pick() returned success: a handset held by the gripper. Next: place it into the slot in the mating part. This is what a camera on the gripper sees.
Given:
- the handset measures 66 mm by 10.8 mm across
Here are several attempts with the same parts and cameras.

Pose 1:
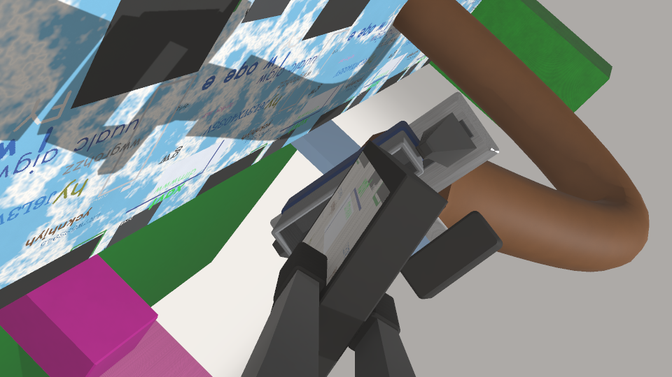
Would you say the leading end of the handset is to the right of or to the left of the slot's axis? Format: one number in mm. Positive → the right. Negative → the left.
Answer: -2.4

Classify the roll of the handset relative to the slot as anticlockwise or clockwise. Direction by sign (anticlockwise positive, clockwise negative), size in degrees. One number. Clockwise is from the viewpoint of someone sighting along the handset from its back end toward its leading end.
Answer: 20

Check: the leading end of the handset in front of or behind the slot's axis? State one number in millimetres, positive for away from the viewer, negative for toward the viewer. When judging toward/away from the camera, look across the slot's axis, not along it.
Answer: 2.7
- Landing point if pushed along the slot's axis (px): [338, 207]

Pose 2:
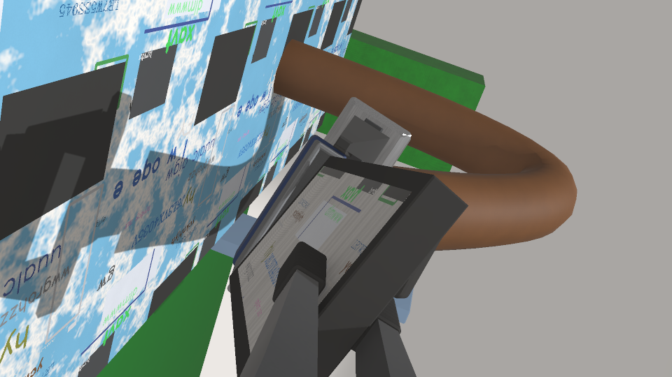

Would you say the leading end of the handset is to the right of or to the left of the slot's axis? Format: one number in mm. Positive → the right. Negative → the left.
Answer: 0.2

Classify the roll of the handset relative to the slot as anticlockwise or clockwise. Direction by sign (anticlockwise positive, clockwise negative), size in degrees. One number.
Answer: -8

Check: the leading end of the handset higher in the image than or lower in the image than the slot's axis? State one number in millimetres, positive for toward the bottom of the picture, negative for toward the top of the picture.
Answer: -0.2
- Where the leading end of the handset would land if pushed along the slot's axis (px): [289, 221]

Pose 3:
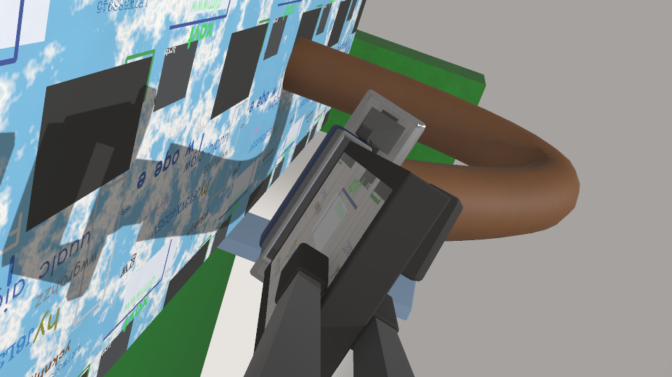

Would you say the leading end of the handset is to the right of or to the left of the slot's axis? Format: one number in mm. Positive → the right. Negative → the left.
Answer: 0.0

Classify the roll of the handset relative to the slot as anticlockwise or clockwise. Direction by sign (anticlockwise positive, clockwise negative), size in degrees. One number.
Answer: 0

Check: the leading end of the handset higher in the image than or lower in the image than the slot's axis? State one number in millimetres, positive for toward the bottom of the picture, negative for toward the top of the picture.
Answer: 0.0
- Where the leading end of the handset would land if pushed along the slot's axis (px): [315, 204]
